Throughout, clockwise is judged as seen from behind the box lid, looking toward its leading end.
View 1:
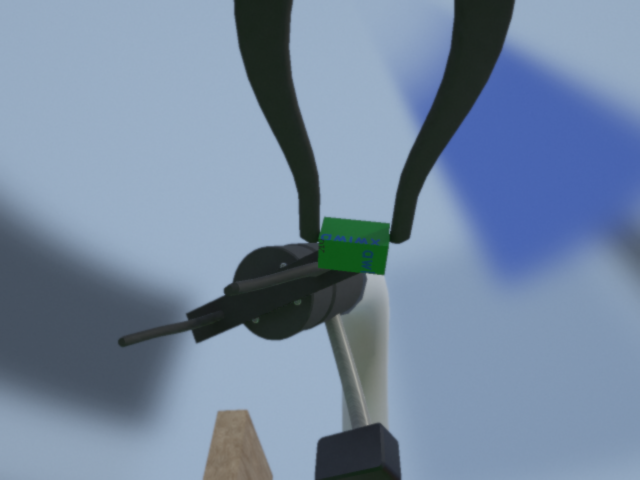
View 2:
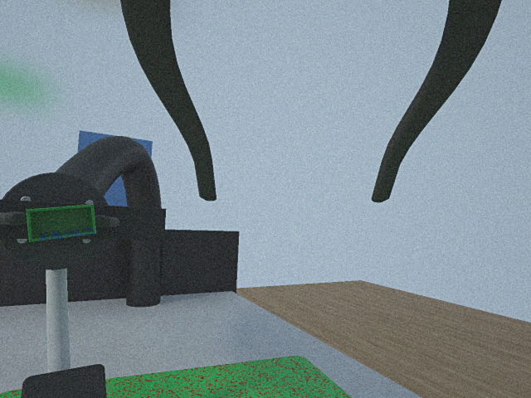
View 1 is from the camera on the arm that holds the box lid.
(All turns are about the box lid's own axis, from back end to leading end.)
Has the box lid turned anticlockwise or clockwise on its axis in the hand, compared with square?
Clockwise
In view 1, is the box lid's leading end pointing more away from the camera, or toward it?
Away
